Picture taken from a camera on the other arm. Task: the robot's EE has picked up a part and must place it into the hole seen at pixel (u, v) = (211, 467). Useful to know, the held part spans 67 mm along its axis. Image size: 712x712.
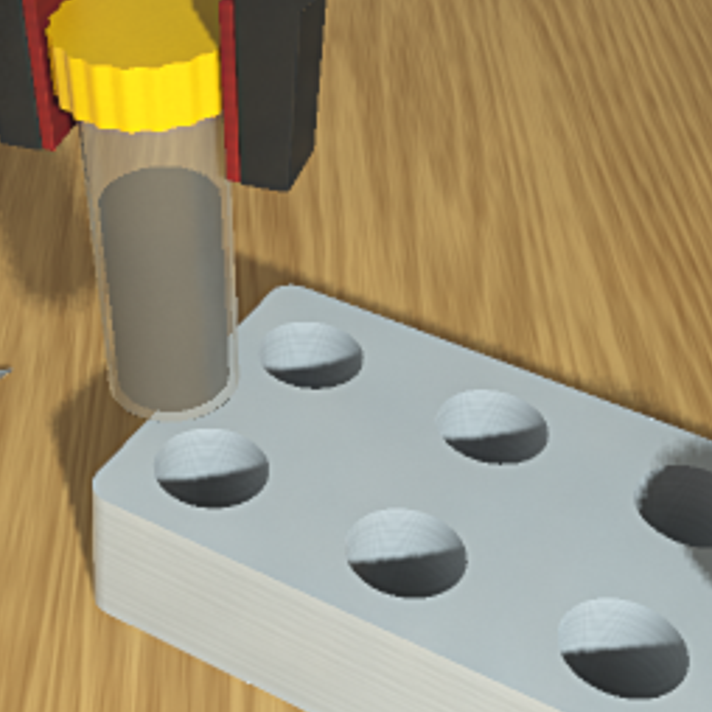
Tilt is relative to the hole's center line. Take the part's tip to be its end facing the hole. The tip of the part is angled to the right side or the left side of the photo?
It is angled to the right side.
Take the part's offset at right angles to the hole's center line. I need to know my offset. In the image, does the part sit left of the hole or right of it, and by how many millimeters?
Left of it, 8 mm
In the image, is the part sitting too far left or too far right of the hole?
Left
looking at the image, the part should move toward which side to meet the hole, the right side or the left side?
the right side
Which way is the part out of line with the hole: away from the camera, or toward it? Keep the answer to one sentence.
It is out of line toward the camera.
